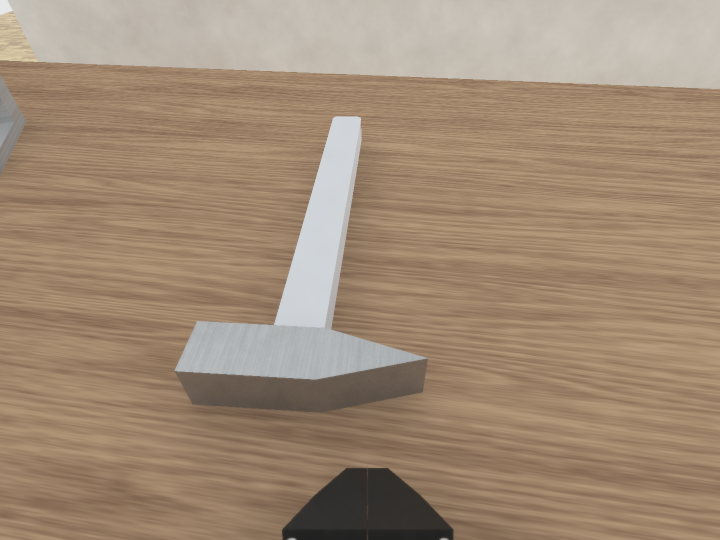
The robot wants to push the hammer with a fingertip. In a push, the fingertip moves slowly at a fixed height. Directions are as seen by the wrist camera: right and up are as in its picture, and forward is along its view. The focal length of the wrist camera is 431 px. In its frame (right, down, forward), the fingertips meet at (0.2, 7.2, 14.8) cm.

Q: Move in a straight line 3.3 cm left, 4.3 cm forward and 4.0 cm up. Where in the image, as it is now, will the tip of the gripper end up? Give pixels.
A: (289, 341)

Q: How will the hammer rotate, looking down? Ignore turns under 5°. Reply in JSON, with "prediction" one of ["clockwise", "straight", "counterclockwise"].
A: {"prediction": "straight"}
